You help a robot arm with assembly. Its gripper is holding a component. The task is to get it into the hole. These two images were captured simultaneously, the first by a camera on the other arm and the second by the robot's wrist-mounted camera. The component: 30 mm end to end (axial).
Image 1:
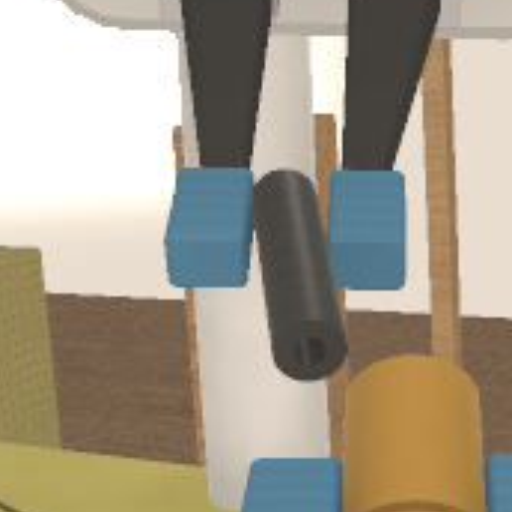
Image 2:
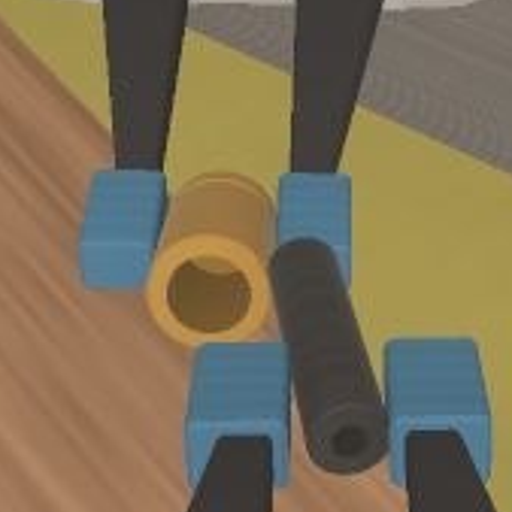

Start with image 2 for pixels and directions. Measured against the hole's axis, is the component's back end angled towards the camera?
No
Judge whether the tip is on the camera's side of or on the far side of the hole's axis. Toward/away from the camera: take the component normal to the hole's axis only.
Camera's side
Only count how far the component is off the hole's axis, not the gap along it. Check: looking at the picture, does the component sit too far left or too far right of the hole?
Too far right
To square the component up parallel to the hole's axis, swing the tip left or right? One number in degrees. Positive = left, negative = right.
-9
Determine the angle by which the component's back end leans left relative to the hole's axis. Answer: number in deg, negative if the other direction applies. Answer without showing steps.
-9
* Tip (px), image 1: (310, 351)
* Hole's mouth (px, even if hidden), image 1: (412, 399)
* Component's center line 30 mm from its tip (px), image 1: (283, 197)
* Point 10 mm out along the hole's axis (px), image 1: (411, 330)
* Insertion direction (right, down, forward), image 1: [0.03, 0.72, -0.69]
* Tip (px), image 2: (303, 269)
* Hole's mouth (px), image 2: (208, 295)
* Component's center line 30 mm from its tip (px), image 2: (349, 440)
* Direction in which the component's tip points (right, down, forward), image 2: [-0.18, -0.49, 0.85]
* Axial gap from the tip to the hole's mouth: 0.28 cm
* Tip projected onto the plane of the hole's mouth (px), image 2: (303, 259)
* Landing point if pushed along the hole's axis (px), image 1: (309, 371)
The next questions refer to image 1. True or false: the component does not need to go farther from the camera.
False
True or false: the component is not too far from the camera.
True
